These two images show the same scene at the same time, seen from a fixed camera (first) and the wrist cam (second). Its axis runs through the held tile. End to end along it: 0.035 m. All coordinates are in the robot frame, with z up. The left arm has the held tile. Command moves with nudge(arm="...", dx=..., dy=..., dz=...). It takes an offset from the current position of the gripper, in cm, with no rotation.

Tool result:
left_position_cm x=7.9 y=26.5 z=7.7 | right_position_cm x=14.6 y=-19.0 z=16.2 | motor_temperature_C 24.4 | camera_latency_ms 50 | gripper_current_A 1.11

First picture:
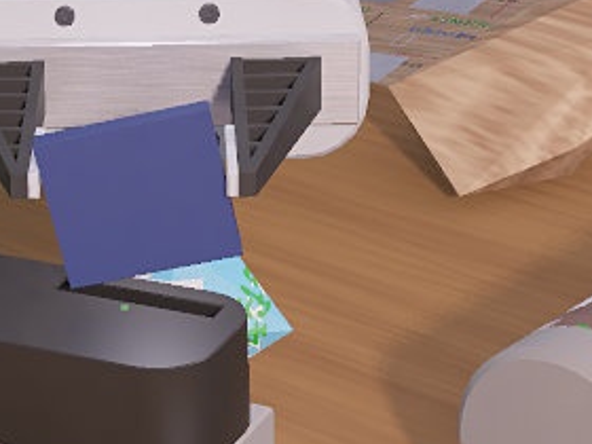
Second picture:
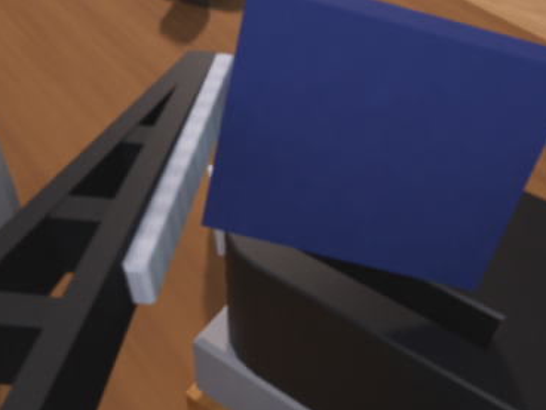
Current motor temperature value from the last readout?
24.4 C
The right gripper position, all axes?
x=14.6 y=-19.0 z=16.2
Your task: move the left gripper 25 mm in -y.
nudge(arm="left", dx=0.0, dy=-2.5, dz=0.0)
